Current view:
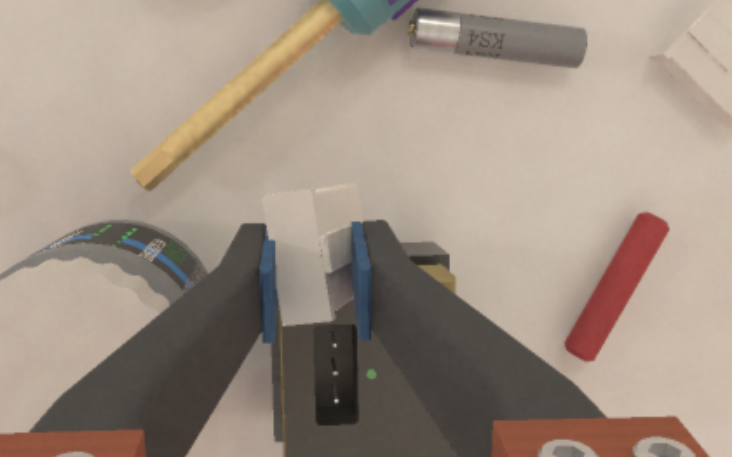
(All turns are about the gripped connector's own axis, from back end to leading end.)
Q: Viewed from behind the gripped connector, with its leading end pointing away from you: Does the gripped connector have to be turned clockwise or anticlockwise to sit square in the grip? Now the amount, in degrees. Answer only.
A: clockwise, 8°
